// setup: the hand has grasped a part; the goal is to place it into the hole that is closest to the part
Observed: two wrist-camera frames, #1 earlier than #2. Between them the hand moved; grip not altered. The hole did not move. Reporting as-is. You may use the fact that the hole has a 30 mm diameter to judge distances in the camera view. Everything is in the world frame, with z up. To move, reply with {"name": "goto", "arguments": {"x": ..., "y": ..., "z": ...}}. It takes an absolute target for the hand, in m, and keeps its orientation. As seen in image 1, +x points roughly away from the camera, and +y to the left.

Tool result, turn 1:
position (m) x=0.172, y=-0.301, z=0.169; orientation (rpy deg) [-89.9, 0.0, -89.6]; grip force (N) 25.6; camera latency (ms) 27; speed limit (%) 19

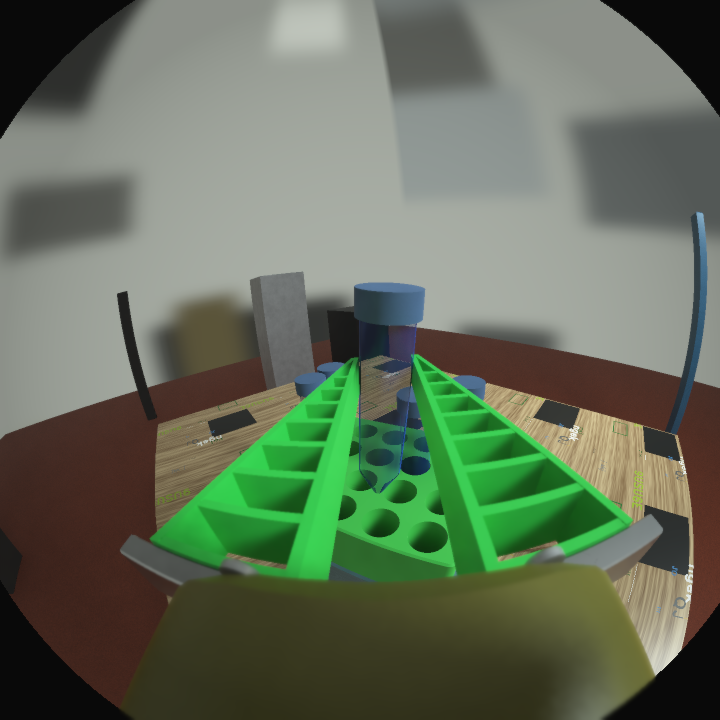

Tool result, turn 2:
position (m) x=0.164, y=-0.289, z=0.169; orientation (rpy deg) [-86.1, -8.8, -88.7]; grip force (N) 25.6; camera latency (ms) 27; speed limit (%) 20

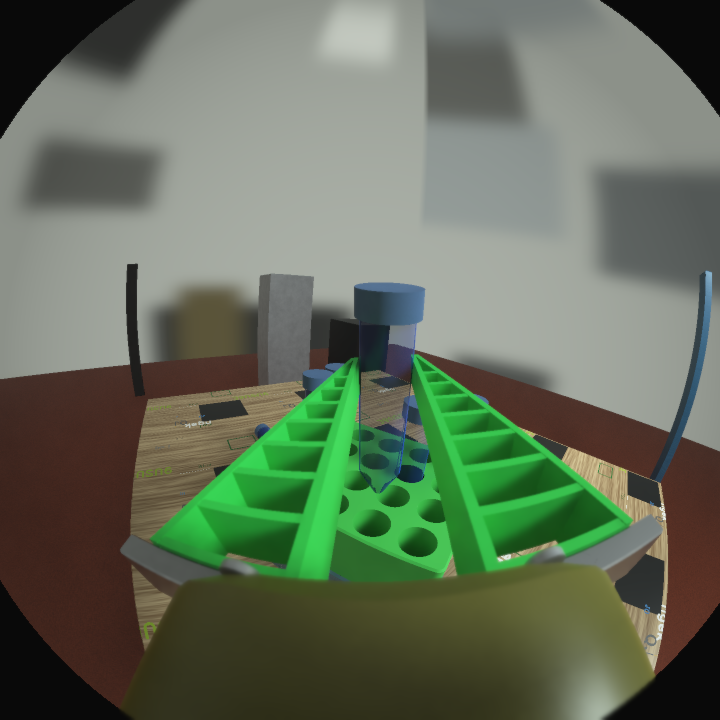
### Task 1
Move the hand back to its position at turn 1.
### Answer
{"name": "goto", "arguments": {"x": 0.172, "y": -0.301, "z": 0.169}}

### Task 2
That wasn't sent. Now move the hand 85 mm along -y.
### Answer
{"name": "goto", "arguments": {"x": 0.164, "y": -0.374, "z": 0.169}}
